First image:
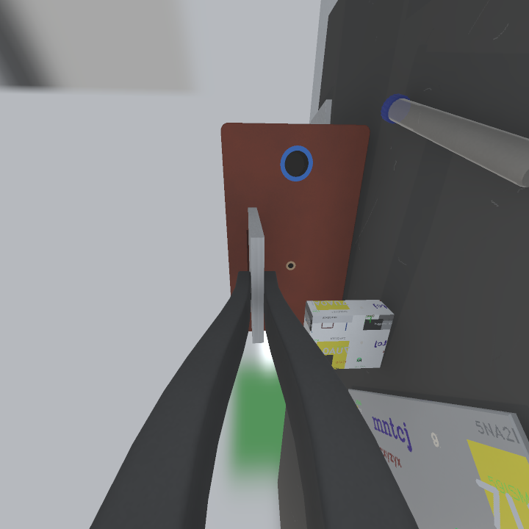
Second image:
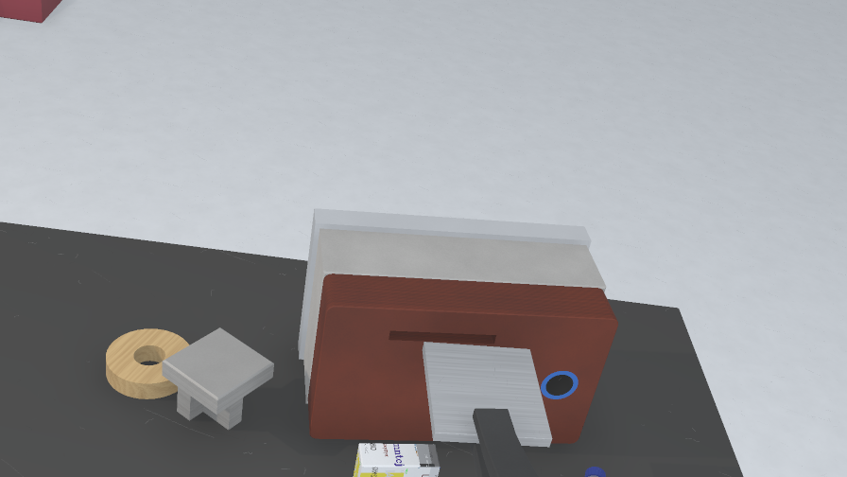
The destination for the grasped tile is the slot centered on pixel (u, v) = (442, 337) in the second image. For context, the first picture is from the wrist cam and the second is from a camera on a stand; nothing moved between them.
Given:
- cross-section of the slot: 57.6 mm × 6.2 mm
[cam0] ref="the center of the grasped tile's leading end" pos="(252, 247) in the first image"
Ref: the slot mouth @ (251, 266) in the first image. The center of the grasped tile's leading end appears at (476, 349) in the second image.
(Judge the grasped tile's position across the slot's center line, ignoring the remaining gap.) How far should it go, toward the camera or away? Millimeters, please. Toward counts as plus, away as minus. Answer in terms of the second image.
+7.6 mm
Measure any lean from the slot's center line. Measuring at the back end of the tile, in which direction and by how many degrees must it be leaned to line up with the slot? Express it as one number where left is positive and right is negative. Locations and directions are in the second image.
-3°
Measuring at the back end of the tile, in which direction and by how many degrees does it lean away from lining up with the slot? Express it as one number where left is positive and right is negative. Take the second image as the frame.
+3°
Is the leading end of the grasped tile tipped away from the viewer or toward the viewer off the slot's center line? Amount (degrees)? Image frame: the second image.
Toward, 1°
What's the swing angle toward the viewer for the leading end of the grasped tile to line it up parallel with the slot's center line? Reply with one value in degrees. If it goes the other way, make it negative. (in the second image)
-1
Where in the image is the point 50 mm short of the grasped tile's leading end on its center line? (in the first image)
(256, 282)
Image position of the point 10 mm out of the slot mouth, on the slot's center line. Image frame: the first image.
(251, 271)
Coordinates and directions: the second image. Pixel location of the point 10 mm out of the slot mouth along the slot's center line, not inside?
(445, 349)
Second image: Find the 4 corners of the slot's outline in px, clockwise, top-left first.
(390, 330), (496, 335), (494, 344), (388, 339)
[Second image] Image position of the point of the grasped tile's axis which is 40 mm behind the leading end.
(486, 404)
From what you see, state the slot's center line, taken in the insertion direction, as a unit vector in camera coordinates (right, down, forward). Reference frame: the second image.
[-0.13, -0.56, 0.82]
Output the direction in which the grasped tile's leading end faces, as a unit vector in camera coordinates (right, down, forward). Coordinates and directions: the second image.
[-0.08, -0.59, 0.80]
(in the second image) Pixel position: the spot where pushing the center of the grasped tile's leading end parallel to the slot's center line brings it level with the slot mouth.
(474, 340)
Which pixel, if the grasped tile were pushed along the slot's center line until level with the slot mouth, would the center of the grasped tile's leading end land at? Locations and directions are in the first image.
(252, 244)
